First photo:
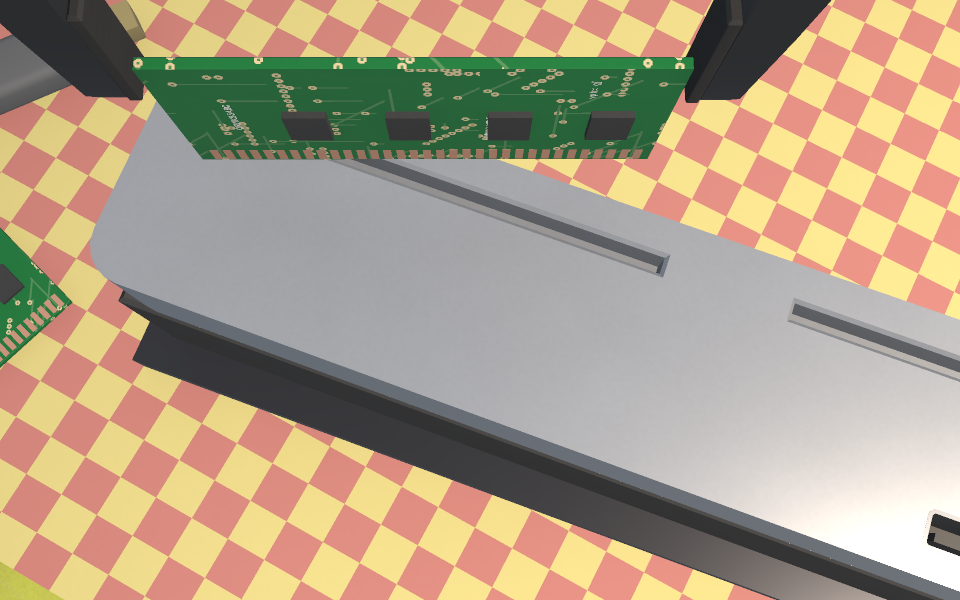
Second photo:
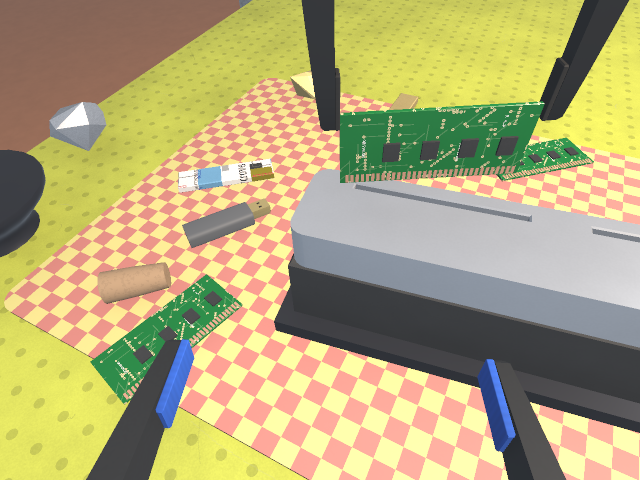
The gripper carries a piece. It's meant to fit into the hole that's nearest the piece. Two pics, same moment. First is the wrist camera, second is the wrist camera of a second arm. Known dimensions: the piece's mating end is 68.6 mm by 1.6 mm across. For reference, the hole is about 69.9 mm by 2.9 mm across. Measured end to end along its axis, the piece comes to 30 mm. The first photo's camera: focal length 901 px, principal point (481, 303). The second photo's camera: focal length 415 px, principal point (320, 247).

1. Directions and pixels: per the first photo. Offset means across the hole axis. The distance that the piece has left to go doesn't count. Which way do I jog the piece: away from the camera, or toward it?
toward
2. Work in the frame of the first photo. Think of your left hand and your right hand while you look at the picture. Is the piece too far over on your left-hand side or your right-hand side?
It's too far over on the left-hand side.
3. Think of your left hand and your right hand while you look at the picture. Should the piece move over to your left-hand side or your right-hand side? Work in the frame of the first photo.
It should move over to the right-hand side.
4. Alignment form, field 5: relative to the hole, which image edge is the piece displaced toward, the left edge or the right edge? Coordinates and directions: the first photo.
Left edge
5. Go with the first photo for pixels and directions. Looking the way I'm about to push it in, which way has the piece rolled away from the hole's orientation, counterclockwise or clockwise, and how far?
Counterclockwise, 20.2°.
